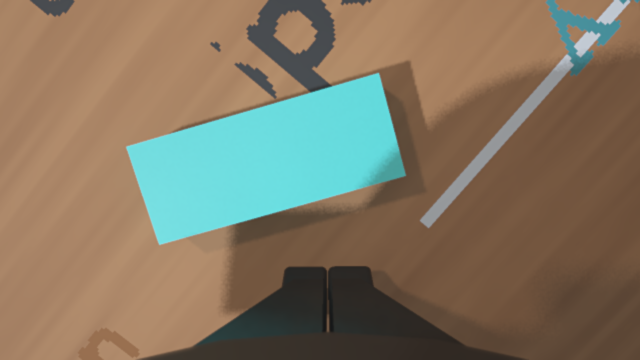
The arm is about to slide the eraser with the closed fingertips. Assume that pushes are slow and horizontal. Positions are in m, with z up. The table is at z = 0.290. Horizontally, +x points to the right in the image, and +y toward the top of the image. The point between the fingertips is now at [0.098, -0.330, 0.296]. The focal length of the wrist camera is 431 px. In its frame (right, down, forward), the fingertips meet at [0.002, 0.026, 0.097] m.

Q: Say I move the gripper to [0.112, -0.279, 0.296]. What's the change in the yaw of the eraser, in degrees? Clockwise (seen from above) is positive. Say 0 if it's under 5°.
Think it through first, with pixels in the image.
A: The push goes from [327, 296] to [396, 63].
In the image, it goes mostly up.
The center of mass is at [269, 159].
The push's line passes right of the center of mass.
Pushing up, right of the center of mass, turns it counterclockwise.
Answer: -43
